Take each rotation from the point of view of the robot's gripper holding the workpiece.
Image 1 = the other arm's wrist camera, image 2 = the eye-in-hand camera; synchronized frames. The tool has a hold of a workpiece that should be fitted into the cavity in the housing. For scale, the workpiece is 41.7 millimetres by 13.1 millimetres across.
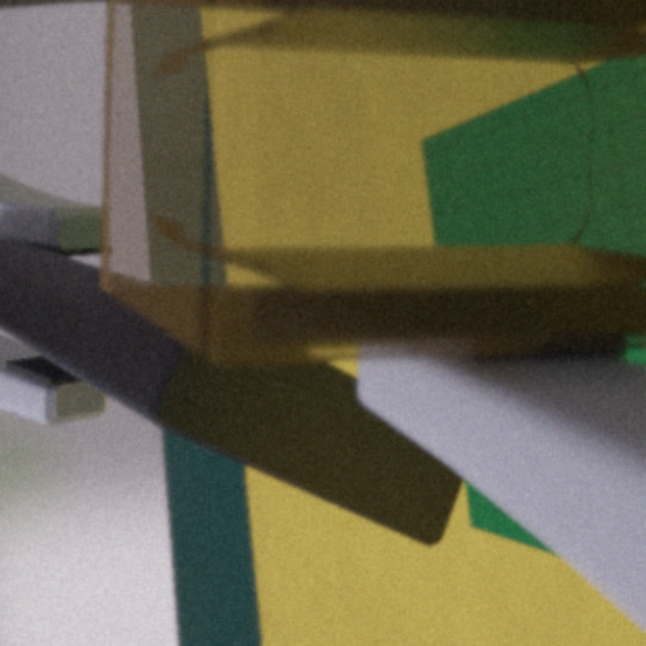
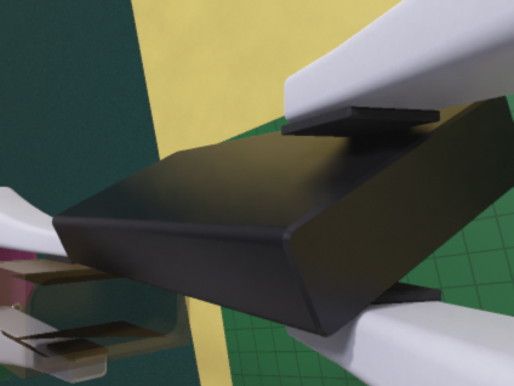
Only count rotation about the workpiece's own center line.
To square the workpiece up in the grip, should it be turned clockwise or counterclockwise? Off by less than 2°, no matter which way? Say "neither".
Clockwise
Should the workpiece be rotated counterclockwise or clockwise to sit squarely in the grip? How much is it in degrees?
Clockwise, 26°
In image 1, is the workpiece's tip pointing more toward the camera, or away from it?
Toward
